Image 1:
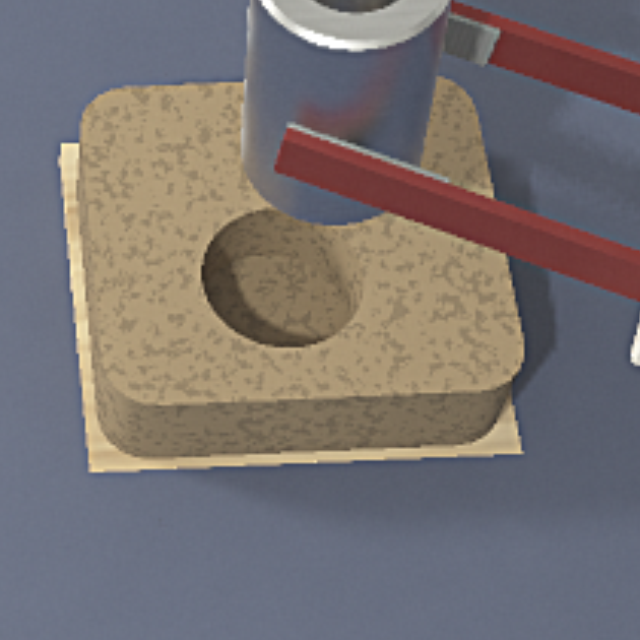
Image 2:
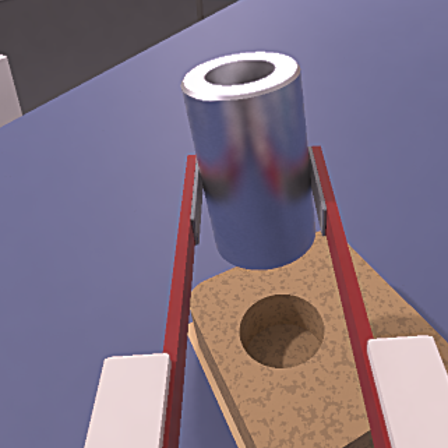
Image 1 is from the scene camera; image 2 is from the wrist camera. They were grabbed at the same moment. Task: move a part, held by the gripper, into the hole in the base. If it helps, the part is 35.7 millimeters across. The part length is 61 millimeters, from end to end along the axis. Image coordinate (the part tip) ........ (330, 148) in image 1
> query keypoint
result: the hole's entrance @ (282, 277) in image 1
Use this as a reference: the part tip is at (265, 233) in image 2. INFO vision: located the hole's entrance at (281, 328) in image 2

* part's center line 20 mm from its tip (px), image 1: (337, 93)
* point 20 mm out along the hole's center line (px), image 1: (293, 230)
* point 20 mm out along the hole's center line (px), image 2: (278, 296)
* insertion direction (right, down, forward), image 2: [0.10, 0.86, 0.51]
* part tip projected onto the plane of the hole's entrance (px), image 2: (276, 337)
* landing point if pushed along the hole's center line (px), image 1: (295, 291)
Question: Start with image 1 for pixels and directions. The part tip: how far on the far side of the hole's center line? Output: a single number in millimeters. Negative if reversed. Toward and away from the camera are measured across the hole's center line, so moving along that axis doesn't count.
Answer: -2.8
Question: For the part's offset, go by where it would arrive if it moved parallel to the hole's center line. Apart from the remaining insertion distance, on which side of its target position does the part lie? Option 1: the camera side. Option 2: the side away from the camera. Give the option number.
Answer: 1
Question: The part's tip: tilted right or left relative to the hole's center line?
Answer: right
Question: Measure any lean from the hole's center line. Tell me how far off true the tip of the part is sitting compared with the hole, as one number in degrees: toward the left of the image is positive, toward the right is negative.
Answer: -3°
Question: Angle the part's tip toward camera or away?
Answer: toward
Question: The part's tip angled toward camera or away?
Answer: away
